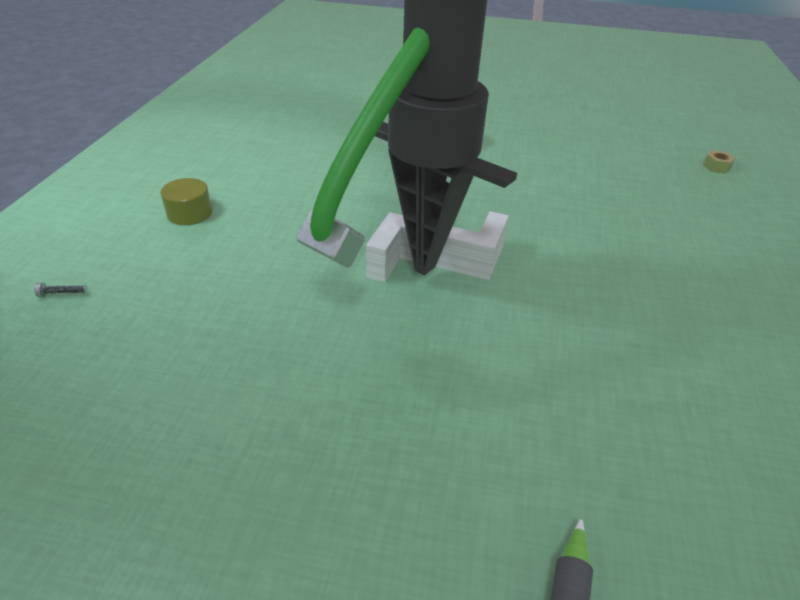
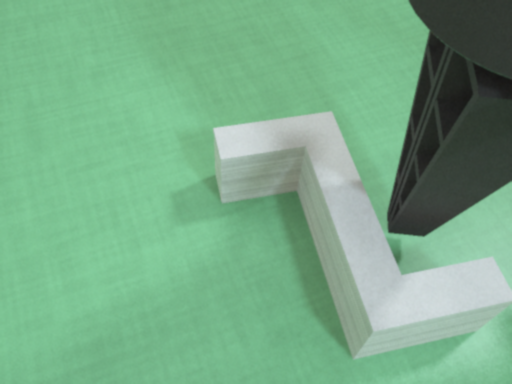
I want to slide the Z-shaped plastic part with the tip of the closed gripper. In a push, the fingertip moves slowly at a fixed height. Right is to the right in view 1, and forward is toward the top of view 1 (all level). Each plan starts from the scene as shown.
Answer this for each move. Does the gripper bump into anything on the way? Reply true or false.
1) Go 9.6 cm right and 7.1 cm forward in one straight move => true
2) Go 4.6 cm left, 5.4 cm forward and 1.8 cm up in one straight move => true
